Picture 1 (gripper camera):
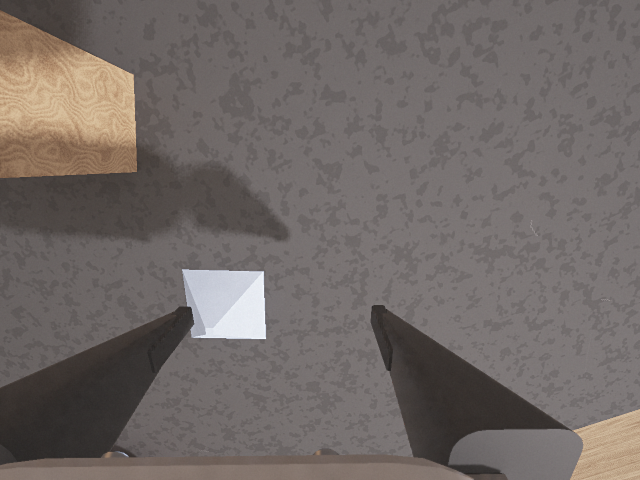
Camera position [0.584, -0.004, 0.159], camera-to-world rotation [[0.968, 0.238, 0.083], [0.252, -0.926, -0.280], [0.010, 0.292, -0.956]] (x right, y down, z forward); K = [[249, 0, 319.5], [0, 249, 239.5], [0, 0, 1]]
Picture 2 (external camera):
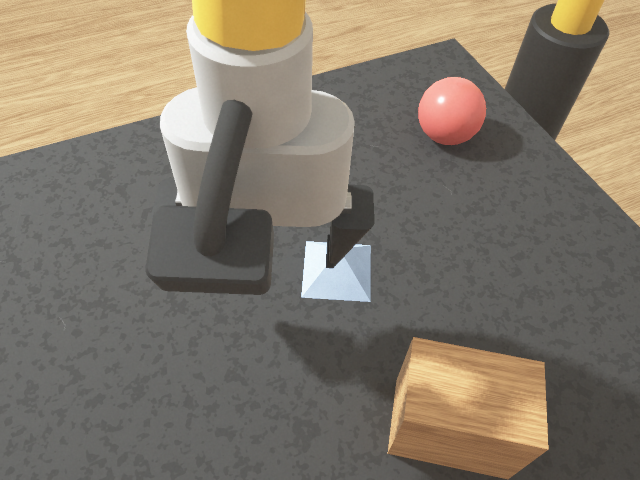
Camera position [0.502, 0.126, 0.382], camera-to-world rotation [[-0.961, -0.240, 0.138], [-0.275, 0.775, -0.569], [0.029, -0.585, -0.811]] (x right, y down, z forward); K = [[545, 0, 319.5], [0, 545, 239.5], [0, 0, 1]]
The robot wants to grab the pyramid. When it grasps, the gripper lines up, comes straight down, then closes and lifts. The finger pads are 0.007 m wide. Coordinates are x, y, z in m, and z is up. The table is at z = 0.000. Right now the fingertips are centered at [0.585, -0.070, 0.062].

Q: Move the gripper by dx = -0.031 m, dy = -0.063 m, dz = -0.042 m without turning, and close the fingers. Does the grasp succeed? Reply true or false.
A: false
